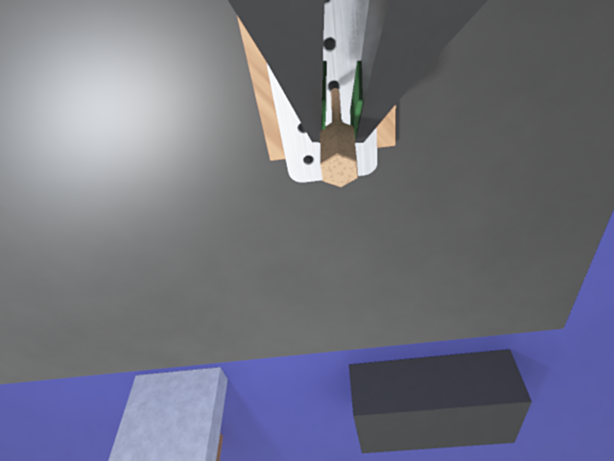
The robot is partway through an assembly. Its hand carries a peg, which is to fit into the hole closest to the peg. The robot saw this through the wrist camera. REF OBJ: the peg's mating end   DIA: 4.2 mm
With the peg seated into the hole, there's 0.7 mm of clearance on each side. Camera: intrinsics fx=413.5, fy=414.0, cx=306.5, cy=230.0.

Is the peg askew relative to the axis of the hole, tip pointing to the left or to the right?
right

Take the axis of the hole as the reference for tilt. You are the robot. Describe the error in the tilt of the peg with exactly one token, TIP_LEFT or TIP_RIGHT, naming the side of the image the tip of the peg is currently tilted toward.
TIP_RIGHT

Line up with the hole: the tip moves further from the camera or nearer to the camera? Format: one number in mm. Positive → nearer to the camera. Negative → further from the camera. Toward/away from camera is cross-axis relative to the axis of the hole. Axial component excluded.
0.5

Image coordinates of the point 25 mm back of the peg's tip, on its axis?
(336, 120)

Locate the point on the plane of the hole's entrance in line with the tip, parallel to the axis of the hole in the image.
(334, 87)

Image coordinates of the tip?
(335, 92)

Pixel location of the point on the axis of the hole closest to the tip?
(334, 91)

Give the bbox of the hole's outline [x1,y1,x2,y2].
[328, 80, 339, 92]

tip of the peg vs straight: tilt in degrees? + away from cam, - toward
-2°

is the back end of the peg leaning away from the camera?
yes

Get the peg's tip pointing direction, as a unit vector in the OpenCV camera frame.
[0.02, -0.71, 0.71]

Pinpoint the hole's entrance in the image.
(333, 86)
